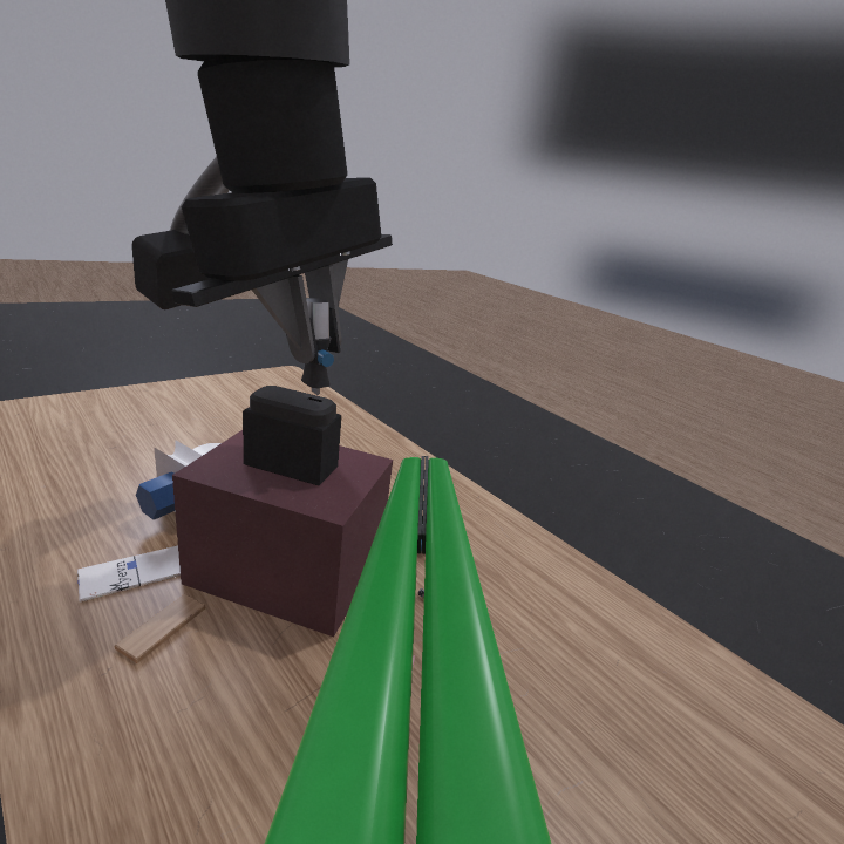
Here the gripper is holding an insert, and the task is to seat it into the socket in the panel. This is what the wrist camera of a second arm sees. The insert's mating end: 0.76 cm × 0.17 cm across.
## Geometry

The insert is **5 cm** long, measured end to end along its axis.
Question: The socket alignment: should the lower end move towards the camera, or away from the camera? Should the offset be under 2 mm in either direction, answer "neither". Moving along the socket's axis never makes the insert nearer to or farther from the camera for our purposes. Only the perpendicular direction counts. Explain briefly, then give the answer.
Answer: Lower end at (315, 392), socket at (315, 399)
Gap along the axis ≈ 6.2 mm
Pushed straight in, it lands at (314, 403)
Its miss has a component of 3.6 px towards the camera
Scale that way ≈ 0.72 px/mm
Offset = 3.6 / 0.72 = 5.0 mm
Final answer: Away
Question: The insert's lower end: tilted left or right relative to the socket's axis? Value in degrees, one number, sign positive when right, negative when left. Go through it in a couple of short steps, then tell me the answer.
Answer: Lower end at (315, 392)
30 mm back along its center line: (315, 338)
If it were straight, that would be at (318, 339)
The difference has a component of 2.3 px left
At about 1.97 px/mm, that's 2.3 / 1.97 = 1.2 mm
Its tail end leans asin(1.2 / 30) = 2° that way, so its lower end points right
Final answer: 2
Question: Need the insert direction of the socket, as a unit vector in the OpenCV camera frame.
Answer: [-0.13, 0.90, 0.41]
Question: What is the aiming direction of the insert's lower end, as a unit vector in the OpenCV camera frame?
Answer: [-0.09, 0.91, 0.40]
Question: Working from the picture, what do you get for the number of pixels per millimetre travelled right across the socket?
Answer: 1.8
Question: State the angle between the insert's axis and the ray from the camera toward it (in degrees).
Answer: 69
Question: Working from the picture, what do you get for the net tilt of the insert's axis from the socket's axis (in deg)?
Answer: 3
